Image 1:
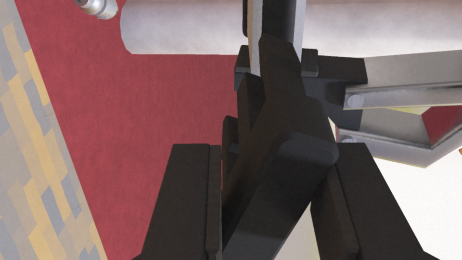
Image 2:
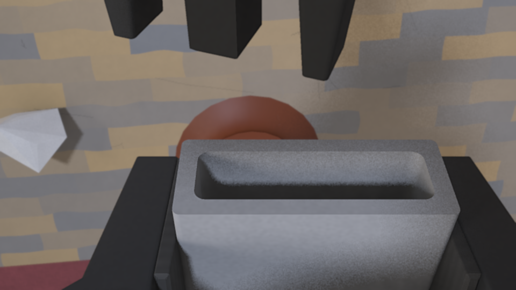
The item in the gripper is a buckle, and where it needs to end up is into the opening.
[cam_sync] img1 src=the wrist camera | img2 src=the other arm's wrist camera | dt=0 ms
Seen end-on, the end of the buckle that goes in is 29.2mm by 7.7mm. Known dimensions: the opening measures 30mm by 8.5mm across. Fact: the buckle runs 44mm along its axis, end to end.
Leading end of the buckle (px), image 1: (255, 85)
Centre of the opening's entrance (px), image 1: (278, 18)
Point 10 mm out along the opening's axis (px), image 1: (282, 34)
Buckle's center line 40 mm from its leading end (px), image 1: (268, 199)
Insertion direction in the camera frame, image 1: [-0.01, -0.56, 0.83]
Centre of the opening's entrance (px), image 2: (312, 174)
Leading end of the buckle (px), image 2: (227, 39)
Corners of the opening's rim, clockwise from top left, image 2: (198, 151), (422, 151), (437, 199), (192, 199)
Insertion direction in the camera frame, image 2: [0.00, 0.73, 0.68]
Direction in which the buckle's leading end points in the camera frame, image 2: [0.00, 0.73, 0.68]
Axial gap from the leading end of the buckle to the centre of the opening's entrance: 16.1 mm
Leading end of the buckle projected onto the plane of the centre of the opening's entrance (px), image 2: (231, 141)
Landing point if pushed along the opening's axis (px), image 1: (252, 56)

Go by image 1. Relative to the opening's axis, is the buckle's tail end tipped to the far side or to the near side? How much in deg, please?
0 degrees

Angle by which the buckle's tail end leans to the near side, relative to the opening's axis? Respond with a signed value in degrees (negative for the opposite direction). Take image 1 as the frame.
0

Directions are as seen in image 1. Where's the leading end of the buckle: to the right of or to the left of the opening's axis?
Left

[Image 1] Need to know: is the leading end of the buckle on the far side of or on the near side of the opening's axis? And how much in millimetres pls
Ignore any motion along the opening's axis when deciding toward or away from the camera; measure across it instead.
Far side, 9.2 mm

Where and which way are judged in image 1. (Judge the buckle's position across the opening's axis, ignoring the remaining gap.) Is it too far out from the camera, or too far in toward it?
Too far out from the camera, 9.2 mm.

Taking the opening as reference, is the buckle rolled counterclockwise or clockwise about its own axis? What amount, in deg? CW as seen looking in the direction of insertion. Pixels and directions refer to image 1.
Clockwise, 21 degrees

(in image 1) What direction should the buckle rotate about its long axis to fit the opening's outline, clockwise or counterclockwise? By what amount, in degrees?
Counterclockwise, 21 degrees

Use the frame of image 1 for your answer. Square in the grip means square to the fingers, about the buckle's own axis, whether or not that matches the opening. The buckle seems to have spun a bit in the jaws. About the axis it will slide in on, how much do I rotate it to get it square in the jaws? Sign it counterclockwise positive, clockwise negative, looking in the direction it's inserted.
21°

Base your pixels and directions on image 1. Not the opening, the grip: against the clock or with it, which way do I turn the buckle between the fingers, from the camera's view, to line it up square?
against
